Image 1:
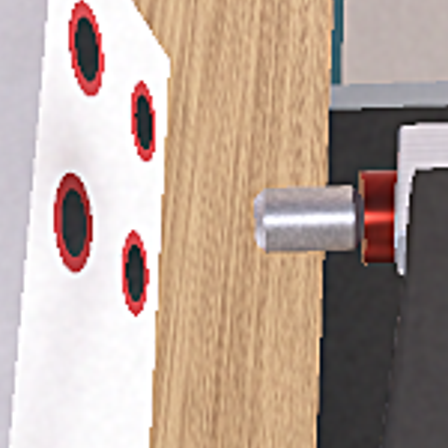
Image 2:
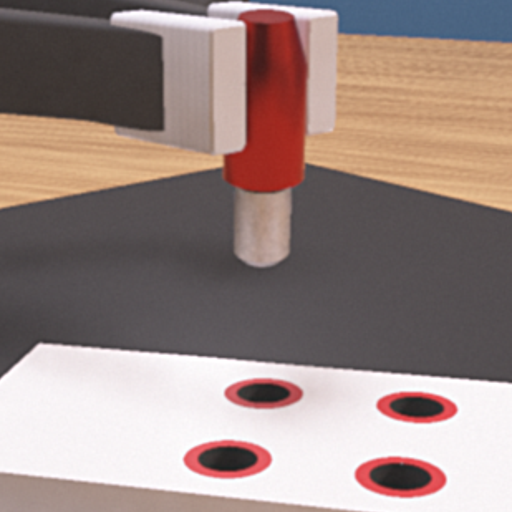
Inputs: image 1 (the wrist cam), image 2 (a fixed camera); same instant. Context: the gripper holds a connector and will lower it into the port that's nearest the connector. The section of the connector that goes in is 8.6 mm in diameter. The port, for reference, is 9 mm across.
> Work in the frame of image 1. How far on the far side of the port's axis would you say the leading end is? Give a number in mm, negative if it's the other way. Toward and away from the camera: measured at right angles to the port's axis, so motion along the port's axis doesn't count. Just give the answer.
1.1

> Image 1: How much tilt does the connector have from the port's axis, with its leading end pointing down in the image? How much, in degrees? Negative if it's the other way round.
0

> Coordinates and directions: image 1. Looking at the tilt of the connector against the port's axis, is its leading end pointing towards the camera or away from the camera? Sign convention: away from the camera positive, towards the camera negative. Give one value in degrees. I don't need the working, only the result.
-9

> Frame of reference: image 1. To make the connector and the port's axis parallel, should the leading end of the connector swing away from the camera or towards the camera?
away
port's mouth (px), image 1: [73, 223]
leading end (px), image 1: [255, 220]
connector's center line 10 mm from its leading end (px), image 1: [332, 218]
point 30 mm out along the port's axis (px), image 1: [303, 214]
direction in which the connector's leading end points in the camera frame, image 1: [-0.98, 0.04, -0.17]
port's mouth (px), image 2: [263, 393]
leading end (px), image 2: [261, 258]
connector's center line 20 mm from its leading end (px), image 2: [264, 138]
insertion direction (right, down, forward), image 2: [0.00, 0.95, 0.31]
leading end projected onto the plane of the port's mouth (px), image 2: [260, 395]
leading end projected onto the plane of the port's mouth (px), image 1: [77, 227]
